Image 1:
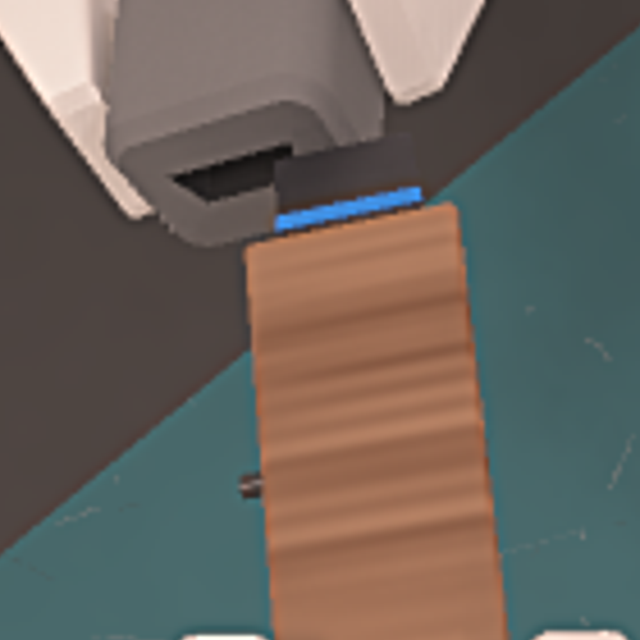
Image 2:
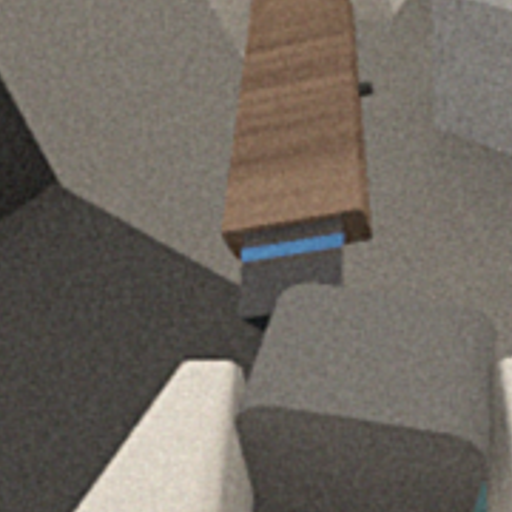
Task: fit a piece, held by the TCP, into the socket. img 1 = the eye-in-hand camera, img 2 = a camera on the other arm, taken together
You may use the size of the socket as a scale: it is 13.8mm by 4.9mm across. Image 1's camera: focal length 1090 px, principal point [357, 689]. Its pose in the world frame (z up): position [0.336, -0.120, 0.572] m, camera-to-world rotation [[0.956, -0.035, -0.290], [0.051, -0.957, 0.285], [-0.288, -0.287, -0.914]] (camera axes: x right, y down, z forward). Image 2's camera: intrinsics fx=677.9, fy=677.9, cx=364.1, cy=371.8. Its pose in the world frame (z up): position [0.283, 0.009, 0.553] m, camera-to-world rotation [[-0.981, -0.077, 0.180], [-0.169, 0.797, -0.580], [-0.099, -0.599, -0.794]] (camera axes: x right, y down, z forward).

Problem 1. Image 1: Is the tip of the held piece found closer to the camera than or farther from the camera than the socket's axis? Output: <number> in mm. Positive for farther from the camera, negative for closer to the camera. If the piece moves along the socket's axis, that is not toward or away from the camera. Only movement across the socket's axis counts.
-4.9
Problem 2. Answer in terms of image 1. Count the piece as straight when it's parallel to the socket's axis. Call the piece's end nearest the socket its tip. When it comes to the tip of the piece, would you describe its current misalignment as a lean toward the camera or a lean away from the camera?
Away
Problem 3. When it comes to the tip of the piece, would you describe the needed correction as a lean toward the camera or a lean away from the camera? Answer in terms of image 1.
Toward
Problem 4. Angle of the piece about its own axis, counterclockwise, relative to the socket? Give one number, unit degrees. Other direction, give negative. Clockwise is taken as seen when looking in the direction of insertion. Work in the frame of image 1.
-12.7
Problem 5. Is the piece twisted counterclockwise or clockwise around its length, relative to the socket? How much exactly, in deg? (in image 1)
Clockwise, 12.7 deg
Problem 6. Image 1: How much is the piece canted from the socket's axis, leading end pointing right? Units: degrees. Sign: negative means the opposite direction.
-4.0
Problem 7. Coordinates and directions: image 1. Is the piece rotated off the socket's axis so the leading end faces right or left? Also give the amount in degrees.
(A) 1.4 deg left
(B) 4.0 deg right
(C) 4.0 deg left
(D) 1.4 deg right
C
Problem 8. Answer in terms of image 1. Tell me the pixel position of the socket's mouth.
[239, 176]
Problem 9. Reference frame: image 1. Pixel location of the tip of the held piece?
[346, 165]
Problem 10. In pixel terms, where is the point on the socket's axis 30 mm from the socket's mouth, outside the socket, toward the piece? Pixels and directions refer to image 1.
[221, 455]
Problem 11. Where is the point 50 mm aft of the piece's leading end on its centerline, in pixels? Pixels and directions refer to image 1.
[388, 598]
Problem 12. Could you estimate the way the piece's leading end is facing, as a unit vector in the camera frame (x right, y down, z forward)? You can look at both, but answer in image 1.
[-0.07, -0.87, 0.49]
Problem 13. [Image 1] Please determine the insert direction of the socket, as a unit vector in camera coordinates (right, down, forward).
[0.03, -0.97, 0.23]
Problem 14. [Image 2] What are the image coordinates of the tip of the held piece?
[295, 319]
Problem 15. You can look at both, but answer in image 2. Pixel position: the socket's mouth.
[385, 339]
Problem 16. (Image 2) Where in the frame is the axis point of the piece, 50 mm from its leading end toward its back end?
[301, 42]
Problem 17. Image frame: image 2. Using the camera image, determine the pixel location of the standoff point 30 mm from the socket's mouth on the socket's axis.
[417, 190]
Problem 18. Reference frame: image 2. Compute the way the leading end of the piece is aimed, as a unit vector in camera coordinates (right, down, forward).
[0.03, 0.89, -0.45]
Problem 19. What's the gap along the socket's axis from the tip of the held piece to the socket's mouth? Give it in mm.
1.6 mm
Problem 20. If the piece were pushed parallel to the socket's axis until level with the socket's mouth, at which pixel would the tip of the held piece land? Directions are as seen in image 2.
[292, 329]
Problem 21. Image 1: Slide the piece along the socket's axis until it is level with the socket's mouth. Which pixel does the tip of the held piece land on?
[347, 151]
